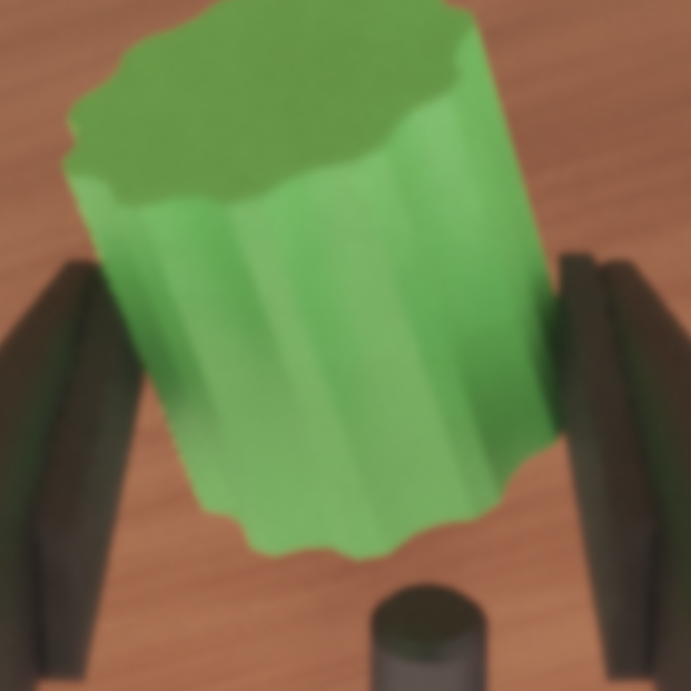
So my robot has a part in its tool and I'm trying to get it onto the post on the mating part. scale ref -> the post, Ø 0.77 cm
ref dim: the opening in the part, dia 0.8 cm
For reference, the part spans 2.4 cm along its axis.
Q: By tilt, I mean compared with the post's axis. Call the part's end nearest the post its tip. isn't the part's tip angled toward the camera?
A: no
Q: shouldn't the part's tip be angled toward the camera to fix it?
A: yes
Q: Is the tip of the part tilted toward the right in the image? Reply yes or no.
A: yes
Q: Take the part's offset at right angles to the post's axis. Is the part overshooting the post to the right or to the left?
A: left
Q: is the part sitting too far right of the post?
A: no
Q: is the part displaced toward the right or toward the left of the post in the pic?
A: toward the left
